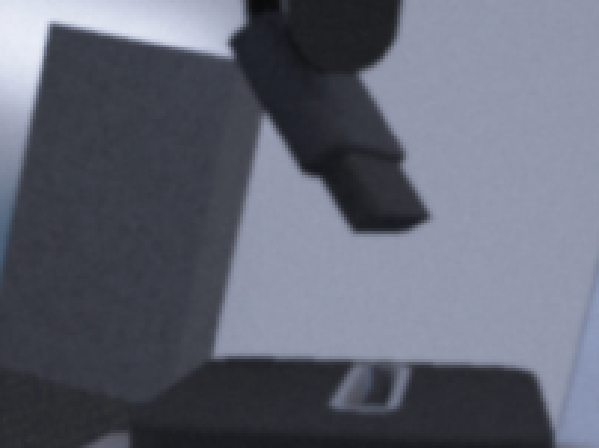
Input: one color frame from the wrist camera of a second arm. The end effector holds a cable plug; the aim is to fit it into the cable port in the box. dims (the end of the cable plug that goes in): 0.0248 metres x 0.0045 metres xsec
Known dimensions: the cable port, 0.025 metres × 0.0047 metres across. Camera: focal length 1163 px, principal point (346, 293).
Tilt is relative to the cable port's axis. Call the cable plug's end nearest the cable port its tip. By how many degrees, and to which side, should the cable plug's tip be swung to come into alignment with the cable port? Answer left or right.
31.9 degrees, left
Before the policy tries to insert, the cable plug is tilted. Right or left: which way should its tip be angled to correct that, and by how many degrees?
Left, 31.9 degrees
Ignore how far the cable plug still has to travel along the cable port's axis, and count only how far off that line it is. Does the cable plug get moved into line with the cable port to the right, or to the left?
left
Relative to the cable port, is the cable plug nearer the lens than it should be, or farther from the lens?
Farther
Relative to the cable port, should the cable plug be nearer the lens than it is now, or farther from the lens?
Nearer
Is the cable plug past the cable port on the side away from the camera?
Yes
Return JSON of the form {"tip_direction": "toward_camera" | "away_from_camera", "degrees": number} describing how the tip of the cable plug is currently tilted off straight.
{"tip_direction": "toward_camera", "degrees": 12.6}
